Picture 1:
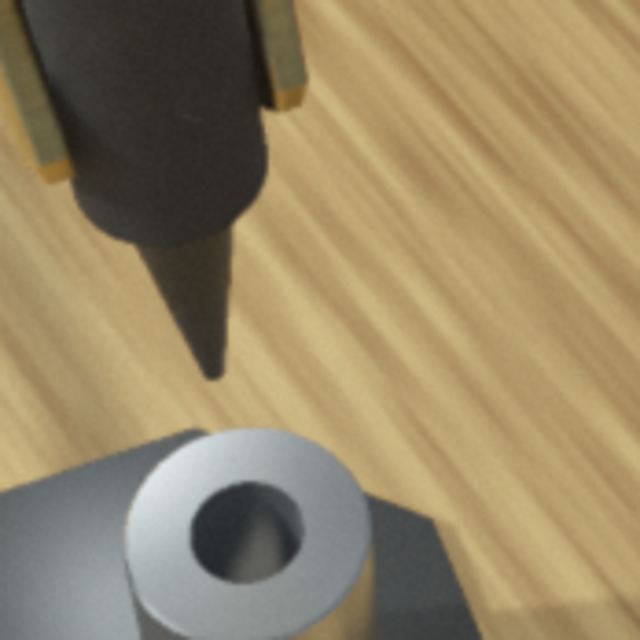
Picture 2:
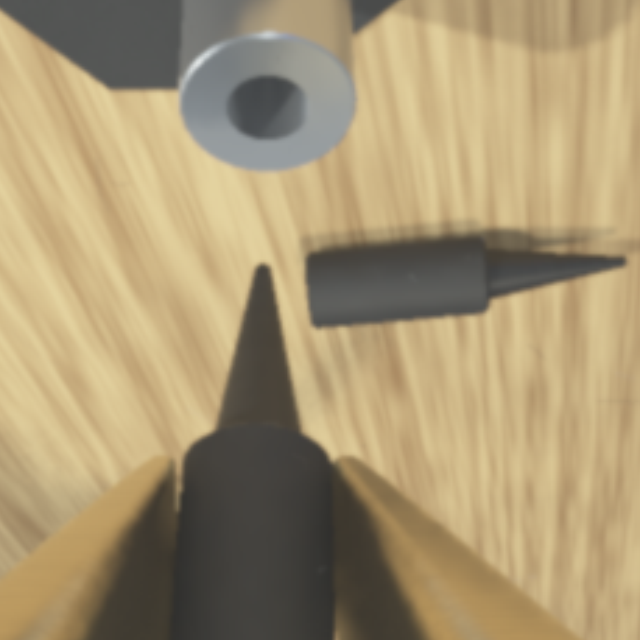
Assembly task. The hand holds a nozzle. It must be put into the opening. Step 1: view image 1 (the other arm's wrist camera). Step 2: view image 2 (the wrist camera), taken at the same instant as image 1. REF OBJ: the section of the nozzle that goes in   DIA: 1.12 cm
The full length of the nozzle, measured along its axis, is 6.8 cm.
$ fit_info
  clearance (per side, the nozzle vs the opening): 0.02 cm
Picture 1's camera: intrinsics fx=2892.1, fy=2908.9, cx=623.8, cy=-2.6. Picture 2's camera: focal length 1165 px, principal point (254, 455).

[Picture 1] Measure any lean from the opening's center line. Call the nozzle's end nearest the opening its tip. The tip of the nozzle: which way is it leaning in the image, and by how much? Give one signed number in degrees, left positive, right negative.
-2°
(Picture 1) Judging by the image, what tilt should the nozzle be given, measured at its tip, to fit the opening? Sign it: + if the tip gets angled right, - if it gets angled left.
-2°
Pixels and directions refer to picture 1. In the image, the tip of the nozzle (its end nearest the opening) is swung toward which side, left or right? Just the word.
right
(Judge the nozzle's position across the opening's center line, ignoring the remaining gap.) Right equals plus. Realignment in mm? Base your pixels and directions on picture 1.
0.8 mm
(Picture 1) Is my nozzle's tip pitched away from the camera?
No.
